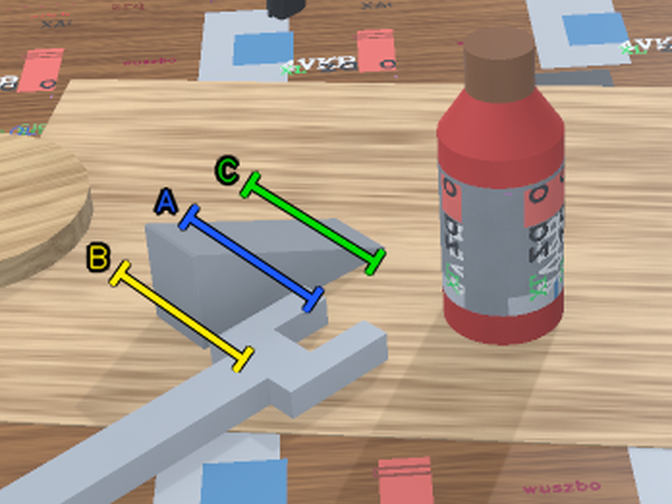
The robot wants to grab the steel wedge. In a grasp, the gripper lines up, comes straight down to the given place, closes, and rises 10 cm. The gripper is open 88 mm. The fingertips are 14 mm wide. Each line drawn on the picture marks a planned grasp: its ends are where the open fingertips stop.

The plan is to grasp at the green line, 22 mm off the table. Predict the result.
The fingers miss it, and close on air.
